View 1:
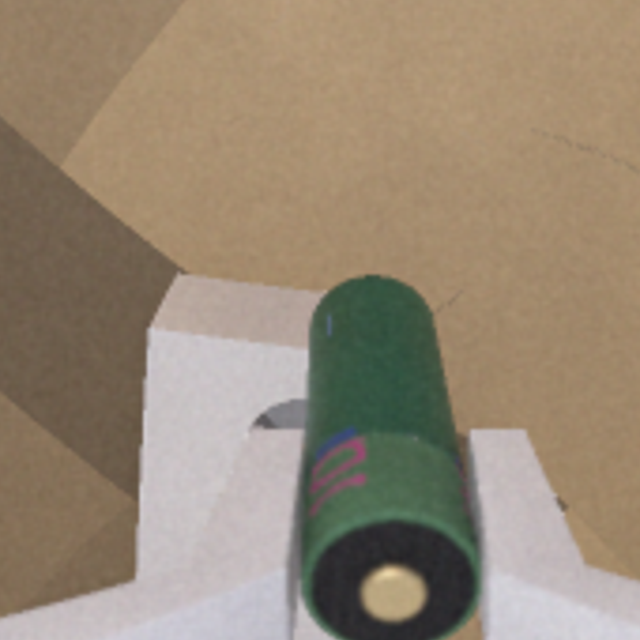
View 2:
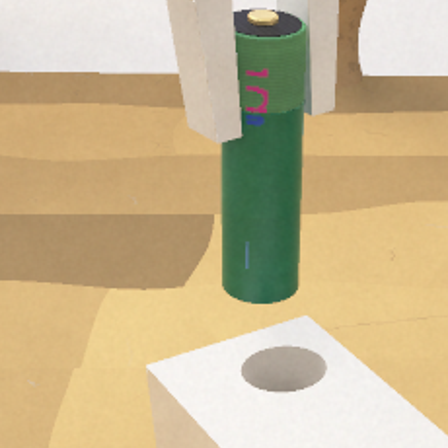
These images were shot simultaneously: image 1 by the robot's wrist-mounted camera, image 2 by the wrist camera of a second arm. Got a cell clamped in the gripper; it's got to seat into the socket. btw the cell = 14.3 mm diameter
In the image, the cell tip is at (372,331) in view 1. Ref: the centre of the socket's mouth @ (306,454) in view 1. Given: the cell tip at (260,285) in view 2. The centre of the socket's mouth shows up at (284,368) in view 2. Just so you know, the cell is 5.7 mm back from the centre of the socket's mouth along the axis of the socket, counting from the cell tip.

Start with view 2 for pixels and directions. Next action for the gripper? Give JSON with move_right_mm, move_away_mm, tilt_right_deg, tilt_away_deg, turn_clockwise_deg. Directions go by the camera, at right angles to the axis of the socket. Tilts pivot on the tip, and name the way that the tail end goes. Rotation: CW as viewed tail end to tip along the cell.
{"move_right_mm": 3.3, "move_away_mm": -20.3, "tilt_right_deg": -4, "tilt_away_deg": 2, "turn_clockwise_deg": 0}
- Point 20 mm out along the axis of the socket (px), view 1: (295,534)
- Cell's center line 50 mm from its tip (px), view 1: (393,588)
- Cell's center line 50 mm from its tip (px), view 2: (263,22)
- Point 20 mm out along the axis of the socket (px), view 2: (278,268)
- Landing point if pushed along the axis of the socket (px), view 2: (262,312)
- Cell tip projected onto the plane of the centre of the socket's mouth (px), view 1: (372,314)
